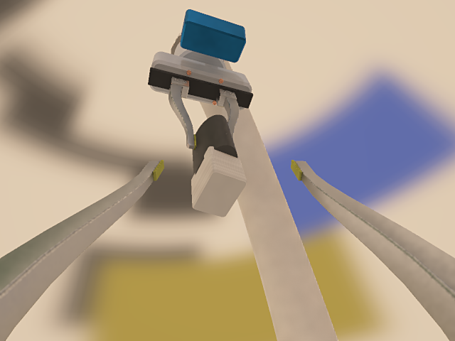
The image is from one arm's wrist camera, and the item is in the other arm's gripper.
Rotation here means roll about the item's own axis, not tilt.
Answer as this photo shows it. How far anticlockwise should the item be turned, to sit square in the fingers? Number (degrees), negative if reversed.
10

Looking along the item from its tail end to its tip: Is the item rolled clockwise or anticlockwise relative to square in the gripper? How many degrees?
10 deg anticlockwise

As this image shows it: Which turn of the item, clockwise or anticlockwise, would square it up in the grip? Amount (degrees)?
10 deg anticlockwise

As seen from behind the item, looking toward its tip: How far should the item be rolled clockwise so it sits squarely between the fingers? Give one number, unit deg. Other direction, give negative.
10
